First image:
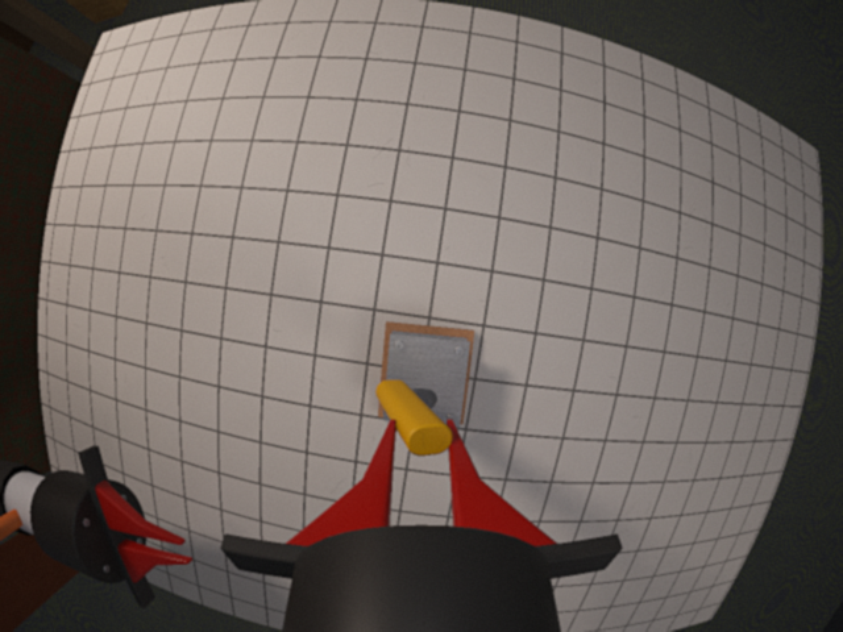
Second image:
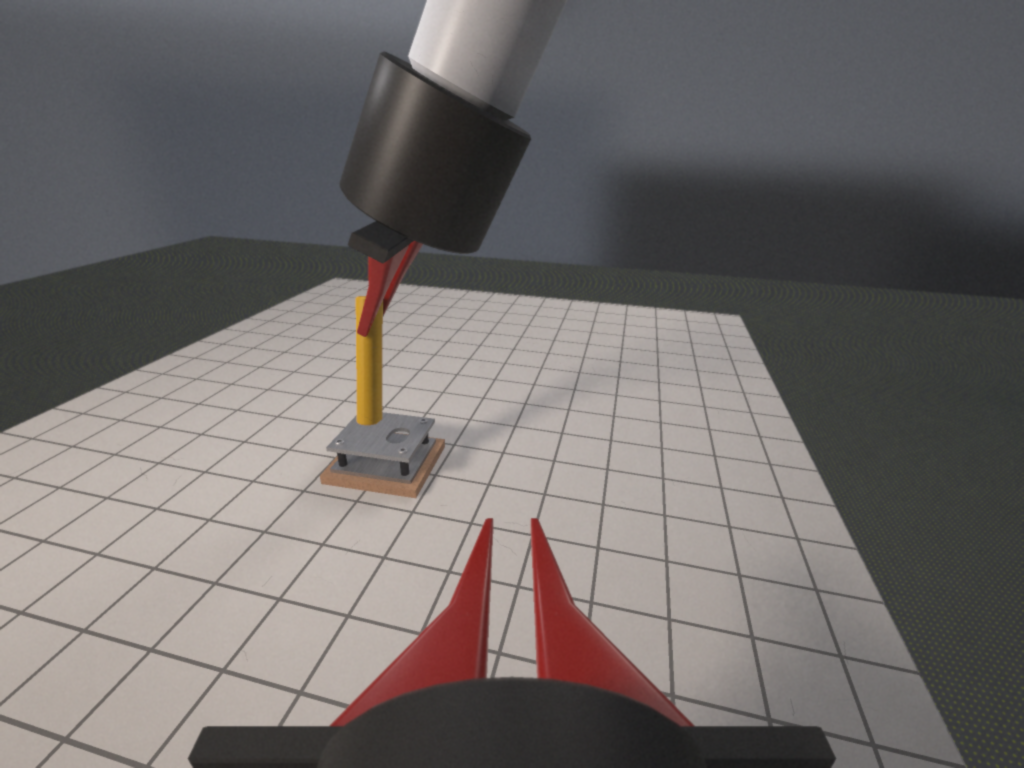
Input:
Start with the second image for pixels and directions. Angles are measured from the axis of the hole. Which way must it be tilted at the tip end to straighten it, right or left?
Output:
right

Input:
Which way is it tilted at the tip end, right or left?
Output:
left

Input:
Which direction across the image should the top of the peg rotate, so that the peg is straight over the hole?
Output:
Left

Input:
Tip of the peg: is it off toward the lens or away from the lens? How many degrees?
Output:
Toward the lens, 14°

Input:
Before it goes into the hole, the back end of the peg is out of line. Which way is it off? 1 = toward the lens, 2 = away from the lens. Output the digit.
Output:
2

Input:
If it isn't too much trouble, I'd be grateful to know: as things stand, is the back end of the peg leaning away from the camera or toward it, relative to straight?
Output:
Away

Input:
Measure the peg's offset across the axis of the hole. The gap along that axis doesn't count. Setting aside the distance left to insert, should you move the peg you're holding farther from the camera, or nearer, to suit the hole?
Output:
Farther

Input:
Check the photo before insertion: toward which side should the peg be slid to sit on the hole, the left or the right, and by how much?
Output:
The right, 14.8 mm

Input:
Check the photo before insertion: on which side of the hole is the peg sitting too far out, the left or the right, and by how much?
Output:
The left, 14.8 mm

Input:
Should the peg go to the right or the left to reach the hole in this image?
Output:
The right
